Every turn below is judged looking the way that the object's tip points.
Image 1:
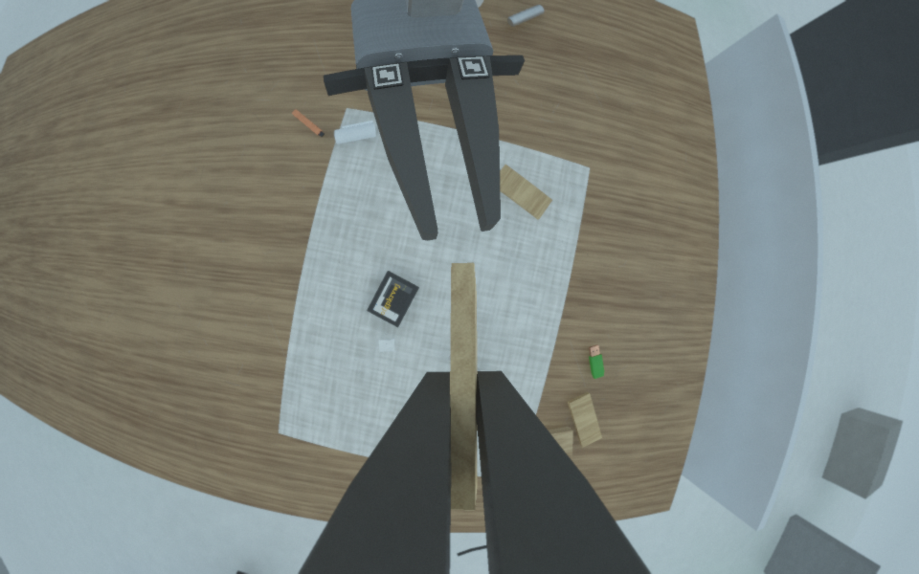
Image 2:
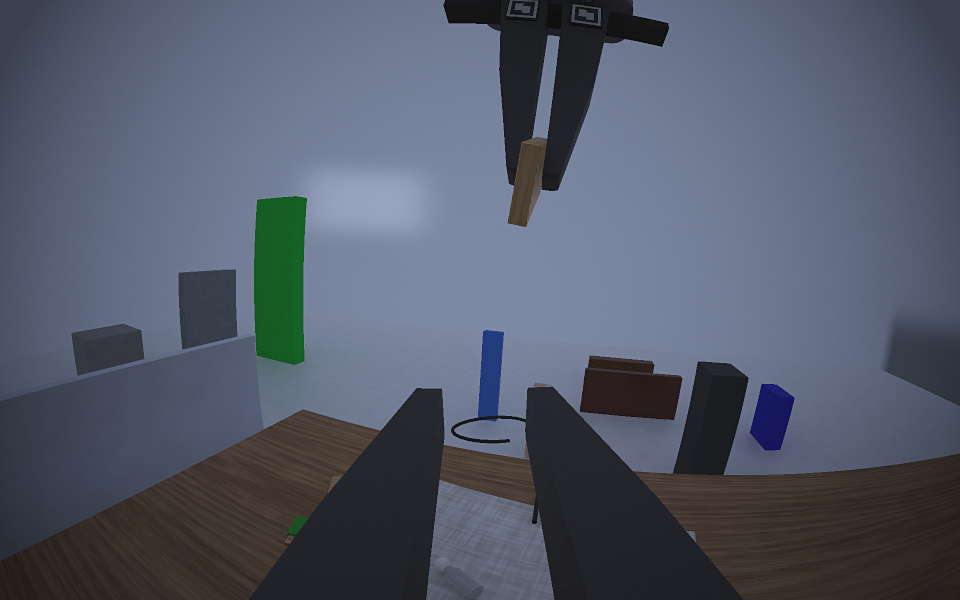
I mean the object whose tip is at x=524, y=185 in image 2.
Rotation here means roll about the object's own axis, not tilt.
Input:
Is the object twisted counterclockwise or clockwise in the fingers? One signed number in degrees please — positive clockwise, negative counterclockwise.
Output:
-3.9

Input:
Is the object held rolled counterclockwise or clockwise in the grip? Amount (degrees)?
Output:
Counterclockwise, 3.9°
